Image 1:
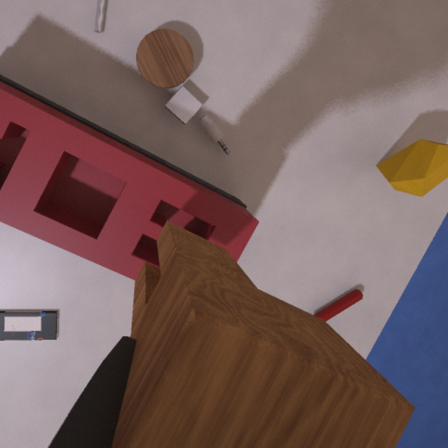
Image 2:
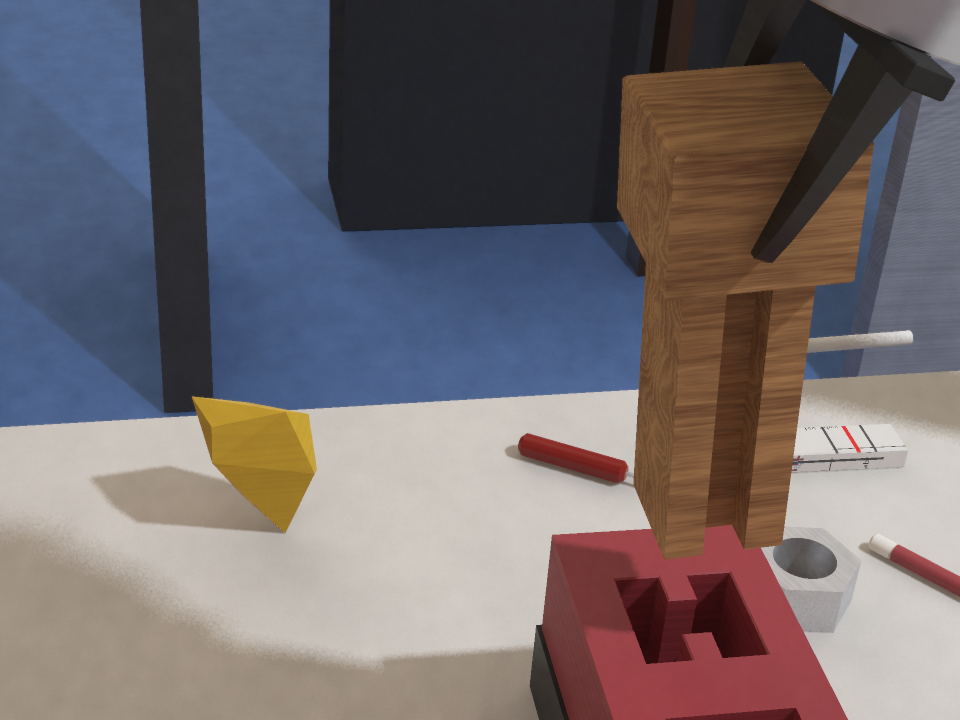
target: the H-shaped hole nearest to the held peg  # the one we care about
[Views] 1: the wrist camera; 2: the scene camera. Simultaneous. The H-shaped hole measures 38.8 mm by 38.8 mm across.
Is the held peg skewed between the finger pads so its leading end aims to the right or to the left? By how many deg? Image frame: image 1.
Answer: 2 deg right

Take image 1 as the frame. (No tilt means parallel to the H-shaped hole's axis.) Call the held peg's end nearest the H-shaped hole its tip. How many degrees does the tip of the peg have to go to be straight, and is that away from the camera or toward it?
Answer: 4°, toward the camera

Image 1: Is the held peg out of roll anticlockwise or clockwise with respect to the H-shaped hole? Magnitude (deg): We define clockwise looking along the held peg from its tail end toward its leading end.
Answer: 0 deg

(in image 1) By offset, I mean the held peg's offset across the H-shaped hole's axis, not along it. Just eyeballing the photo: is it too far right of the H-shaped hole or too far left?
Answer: It's too far right.

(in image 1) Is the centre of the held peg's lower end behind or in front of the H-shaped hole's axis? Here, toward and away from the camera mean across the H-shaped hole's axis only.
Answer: Behind

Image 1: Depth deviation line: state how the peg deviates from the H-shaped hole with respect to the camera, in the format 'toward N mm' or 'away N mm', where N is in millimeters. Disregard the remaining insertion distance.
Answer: away 1.4 mm
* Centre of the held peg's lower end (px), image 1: (181, 265)
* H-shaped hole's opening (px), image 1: (174, 240)
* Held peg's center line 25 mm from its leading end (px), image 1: (186, 281)
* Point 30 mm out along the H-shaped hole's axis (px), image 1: (177, 257)
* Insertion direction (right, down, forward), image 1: [-0.16, -0.15, 0.98]
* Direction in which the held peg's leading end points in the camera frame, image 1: [-0.18, -0.07, 0.98]
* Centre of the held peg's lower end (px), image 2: (705, 513)
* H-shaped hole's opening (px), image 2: (689, 615)
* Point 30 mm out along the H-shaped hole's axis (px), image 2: (702, 541)
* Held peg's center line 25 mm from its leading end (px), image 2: (711, 448)
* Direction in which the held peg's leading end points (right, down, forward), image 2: [0.01, 0.83, 0.56]
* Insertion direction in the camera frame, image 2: [-0.06, 0.85, 0.53]
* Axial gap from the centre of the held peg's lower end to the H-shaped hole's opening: 38.9 mm
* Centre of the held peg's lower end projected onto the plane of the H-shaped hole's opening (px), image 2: (688, 610)
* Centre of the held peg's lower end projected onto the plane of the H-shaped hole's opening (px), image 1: (176, 242)
